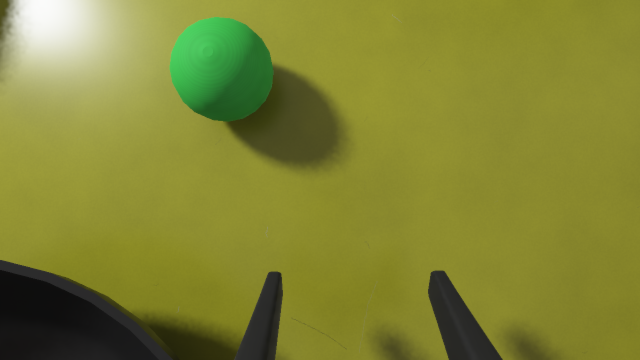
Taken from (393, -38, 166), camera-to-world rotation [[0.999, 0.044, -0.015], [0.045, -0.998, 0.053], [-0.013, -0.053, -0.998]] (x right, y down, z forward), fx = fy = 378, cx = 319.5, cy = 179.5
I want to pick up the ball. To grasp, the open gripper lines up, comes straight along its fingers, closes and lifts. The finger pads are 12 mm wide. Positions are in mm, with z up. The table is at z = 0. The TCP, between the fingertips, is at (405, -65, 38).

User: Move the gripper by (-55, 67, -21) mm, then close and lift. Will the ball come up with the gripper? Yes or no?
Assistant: Yes
